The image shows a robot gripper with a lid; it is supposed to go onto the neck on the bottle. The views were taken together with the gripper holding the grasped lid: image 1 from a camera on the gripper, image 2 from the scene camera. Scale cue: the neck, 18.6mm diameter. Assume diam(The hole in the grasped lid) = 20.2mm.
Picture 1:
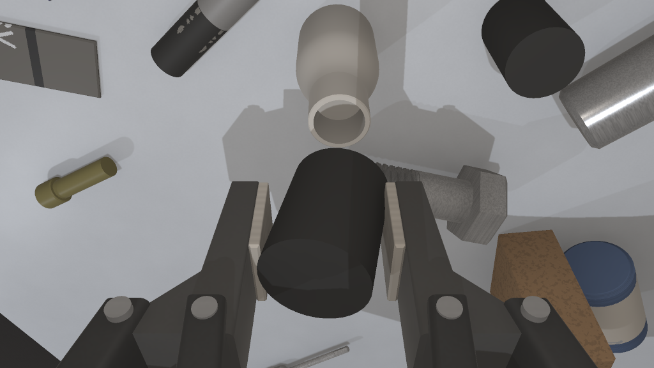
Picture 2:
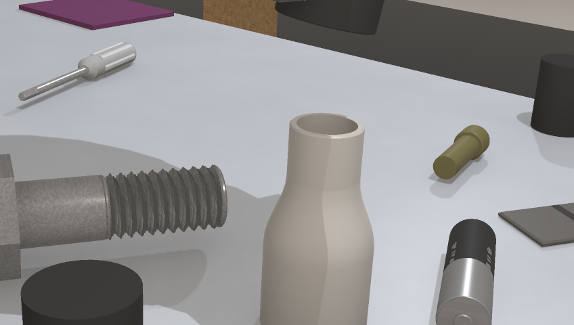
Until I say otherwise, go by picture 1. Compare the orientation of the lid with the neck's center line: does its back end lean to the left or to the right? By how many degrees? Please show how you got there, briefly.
Leading end at x=341, y=187
30 mm back along its center line: x=315, y=274
If it were straight, that would be at x=344, y=278
The difference has a component of 28.3 px to the left
At about 4.7 px/mm, that's 28.3 / 4.7 = 6.0 mm
Its back end leans asin(6.0 / 30) = 12° that way, so its leading end points to the right
Answer: left, 12°
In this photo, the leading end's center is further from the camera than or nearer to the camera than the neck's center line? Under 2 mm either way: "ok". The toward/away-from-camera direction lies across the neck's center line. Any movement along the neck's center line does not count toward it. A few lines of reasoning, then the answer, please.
Picture 1: leading end at x=341, y=187, neck at x=339, y=122
Picture 2: leading end at x=325, y=21, neck at x=327, y=124
Let g be the gap along the axis, d the offset away from picture 1's camera, and s the offset to the right in picture 1
s ≈ -0.1 mm
In picture 1 it looks 16.6 mm out along the axis: 0.55 g + 0.84 d = 16.6
In picture 2 it looks 24.4 mm out along the axis: 0.95 g + 0.24 d - 0.21 s = 24.4
Solving: g = 24.8 mm, d = 3.5 mm
Answer: further
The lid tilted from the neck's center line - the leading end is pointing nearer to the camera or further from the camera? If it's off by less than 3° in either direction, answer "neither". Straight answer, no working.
neither
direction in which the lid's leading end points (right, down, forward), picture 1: [0.20, -0.62, 0.76]
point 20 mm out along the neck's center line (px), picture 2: x=332, y=44
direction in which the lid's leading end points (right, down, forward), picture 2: [-0.23, 0.94, 0.26]
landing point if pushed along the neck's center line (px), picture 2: x=318, y=120
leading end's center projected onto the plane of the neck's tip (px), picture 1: x=339, y=132
